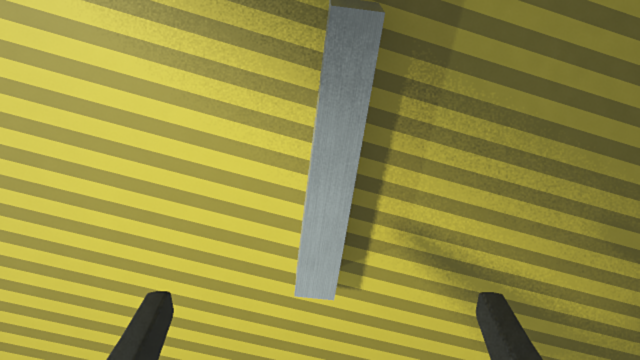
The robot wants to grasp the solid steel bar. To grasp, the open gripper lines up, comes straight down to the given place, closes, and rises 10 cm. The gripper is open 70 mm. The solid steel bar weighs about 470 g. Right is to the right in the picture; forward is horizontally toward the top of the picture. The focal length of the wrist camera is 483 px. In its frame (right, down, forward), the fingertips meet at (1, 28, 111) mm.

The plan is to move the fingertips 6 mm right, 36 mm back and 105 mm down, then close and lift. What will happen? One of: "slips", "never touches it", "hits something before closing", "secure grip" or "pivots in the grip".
secure grip
